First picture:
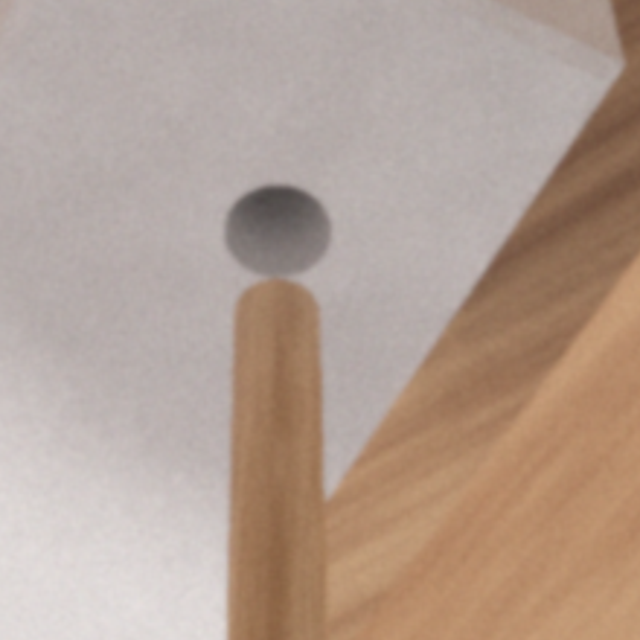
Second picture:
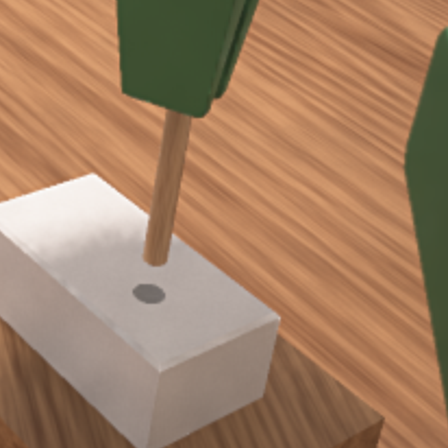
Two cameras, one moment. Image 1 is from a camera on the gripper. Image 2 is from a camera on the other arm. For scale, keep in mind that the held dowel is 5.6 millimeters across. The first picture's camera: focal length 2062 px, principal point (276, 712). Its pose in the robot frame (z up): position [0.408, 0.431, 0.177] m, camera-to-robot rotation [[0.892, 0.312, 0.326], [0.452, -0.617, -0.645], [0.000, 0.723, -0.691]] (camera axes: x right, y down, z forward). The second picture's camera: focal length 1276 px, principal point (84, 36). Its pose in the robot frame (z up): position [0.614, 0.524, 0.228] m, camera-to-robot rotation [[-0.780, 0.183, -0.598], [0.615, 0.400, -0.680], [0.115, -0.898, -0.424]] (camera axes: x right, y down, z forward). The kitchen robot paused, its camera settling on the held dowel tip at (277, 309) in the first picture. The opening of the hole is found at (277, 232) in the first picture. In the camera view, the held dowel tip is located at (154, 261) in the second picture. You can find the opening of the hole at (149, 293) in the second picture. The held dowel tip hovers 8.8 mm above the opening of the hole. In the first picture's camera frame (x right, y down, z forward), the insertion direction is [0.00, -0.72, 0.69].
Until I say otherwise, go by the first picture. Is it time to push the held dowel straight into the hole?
Yes. It's lined up and straight, so push it straight in.
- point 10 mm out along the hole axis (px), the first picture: (277, 320)
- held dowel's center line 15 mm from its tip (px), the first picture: (276, 458)
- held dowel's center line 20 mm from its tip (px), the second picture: (167, 183)
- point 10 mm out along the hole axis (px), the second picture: (155, 256)
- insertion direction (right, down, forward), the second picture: [-0.11, 0.90, 0.42]
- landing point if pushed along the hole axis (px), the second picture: (149, 293)
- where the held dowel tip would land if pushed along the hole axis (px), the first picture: (277, 232)

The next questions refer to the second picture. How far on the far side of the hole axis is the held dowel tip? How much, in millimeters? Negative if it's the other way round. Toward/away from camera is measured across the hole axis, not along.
0.0
